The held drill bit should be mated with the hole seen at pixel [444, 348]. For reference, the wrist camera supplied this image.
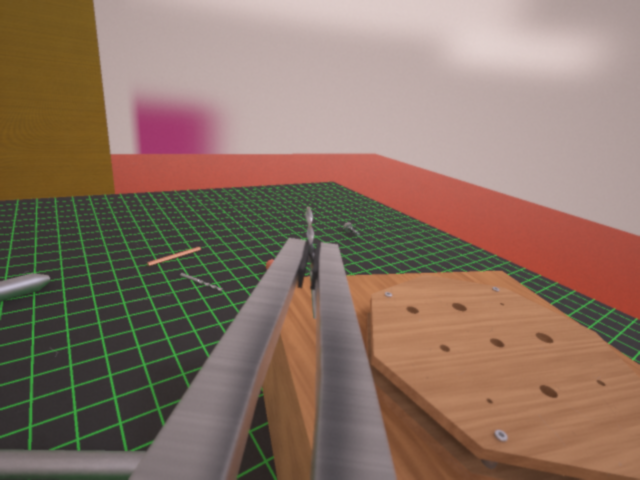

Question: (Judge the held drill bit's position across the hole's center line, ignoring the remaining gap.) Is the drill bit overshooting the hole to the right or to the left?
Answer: left
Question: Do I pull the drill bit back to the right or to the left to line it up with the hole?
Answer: right
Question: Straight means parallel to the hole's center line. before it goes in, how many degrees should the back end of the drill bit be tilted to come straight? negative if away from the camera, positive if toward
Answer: +11°
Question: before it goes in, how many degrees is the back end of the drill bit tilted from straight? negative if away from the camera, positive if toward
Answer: -11°
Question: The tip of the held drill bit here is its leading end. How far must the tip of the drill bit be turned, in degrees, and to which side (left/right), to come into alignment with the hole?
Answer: 15 degrees, left
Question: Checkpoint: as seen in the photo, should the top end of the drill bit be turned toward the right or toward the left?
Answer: right
